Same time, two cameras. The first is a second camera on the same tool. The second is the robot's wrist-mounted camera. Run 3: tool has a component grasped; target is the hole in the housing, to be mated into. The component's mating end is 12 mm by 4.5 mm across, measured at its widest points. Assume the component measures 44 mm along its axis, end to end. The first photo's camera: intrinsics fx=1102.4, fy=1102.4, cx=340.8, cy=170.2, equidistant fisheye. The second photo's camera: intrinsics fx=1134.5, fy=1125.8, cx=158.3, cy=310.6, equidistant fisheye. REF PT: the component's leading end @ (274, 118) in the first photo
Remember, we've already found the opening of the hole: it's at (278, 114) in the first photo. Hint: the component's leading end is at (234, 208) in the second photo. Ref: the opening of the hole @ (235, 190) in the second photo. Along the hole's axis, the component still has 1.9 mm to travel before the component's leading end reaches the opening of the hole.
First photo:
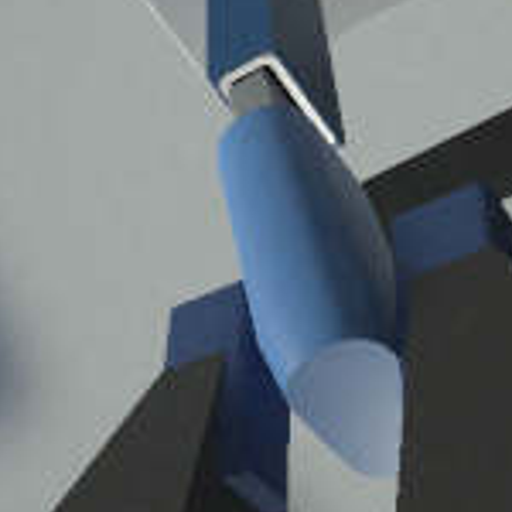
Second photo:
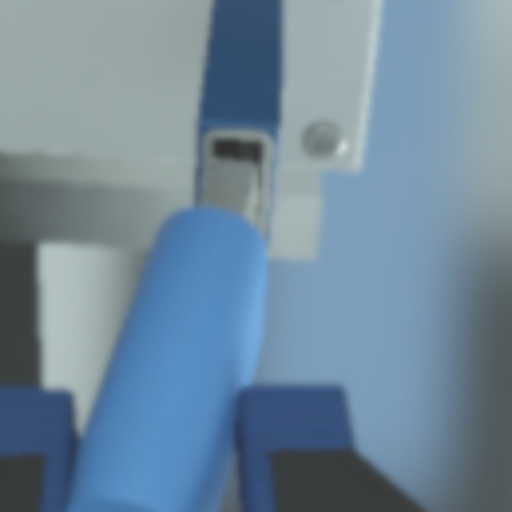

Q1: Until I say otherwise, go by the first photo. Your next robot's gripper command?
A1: Swing the component's rear end 6 degrees to the left and 4 degrees further from the camera, pivoting on its tip. Shift the component 0.8 mm further from the camera. Then slide it straight in.
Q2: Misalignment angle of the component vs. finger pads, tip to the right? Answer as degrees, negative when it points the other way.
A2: -14
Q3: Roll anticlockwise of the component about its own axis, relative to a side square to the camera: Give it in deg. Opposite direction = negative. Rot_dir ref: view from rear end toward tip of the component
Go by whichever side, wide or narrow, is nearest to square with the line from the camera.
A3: +17
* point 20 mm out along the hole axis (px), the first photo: (290, 236)
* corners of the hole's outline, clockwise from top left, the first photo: (227, 83), (268, 61), (327, 143), (287, 163)
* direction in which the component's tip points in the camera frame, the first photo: [-0.21, -0.54, 0.82]
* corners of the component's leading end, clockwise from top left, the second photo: (213, 156), (259, 162), (254, 257), (211, 251)
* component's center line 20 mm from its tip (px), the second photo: (193, 344)
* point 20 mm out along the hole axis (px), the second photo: (225, 323)
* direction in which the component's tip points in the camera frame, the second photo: [0.23, -0.66, 0.71]
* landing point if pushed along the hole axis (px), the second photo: (235, 197)
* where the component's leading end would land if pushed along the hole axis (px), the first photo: (273, 108)
